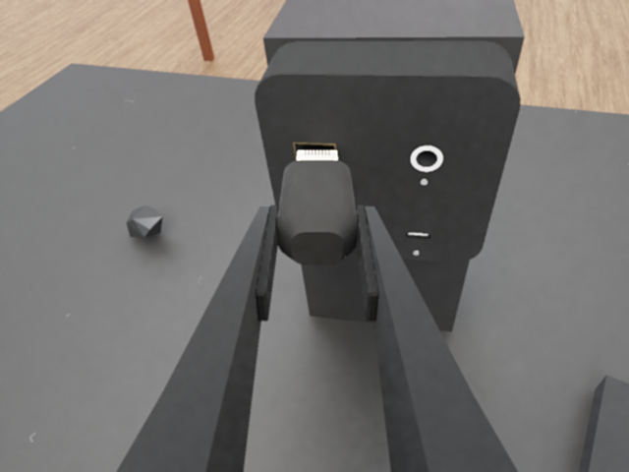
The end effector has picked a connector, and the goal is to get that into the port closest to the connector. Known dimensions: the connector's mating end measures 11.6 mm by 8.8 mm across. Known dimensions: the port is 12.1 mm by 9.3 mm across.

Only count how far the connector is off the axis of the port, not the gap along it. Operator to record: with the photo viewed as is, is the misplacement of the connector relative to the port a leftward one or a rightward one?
Rightward

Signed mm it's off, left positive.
-1.1 mm

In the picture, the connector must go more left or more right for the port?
More left

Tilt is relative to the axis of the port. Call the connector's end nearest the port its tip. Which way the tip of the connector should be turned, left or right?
It should be turned to the right.

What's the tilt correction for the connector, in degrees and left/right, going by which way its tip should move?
7° right

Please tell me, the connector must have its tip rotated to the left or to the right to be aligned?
To the right.

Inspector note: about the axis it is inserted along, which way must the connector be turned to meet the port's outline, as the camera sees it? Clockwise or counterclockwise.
counterclockwise

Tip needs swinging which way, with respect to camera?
Toward the camera.

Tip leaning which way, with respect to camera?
Away from the camera.
